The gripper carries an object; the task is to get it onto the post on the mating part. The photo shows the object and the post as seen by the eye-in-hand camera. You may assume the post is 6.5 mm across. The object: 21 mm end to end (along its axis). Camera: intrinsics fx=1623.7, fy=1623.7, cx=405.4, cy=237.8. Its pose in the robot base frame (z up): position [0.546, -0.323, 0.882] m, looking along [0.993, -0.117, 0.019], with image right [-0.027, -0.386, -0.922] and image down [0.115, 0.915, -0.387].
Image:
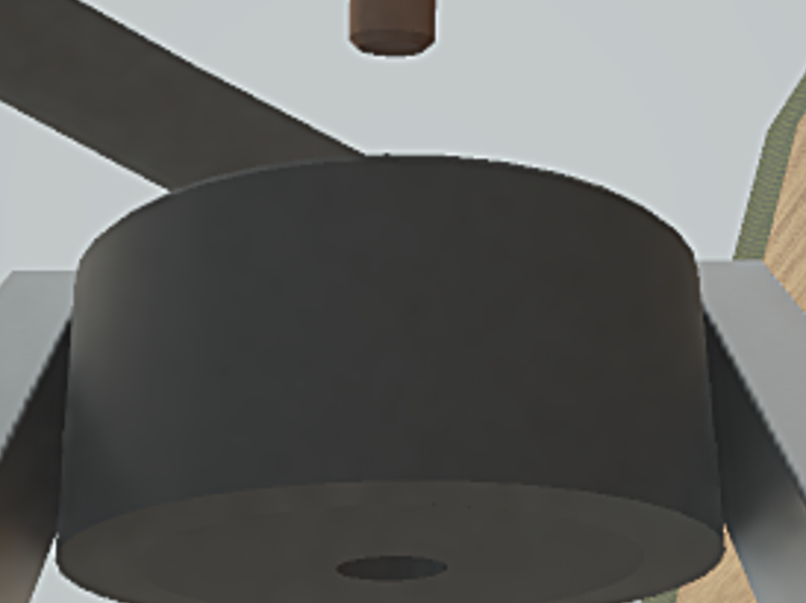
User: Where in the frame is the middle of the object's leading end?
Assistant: (387, 287)
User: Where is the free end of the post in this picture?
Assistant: (391, 49)
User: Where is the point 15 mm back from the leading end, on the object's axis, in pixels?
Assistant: (390, 481)
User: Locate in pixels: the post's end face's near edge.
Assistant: (391, 41)
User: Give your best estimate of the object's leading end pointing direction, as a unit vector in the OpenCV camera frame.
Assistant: [-0.02, -0.91, 0.40]
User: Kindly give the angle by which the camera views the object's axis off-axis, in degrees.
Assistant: 68
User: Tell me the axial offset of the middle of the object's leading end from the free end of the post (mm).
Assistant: 17.5
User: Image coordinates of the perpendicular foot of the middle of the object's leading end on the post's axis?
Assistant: (383, 283)
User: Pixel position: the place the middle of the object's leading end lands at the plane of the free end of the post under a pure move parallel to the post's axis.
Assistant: (394, 59)
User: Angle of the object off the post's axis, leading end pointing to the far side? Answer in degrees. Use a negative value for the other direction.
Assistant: 17
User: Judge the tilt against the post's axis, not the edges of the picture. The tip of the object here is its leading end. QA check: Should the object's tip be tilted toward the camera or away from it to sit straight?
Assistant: The tip should be tilted 17° toward the camera.
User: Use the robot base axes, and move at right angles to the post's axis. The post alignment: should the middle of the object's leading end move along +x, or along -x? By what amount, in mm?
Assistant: 3.3 mm -x
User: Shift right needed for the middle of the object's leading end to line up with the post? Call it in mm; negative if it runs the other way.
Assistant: -0.3
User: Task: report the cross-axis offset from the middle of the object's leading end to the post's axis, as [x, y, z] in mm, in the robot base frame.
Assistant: [-3.3, 0.1, 0.3]
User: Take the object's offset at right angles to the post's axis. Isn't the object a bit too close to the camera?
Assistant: No
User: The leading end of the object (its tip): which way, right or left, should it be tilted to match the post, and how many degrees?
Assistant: Right, 2°
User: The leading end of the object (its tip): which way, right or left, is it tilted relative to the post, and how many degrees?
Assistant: Left, 2°
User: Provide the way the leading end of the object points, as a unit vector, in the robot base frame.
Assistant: [0.30, -0.88, 0.38]
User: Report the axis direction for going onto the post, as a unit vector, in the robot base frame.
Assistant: [0.00, -0.93, 0.36]
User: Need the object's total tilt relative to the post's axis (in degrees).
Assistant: 17
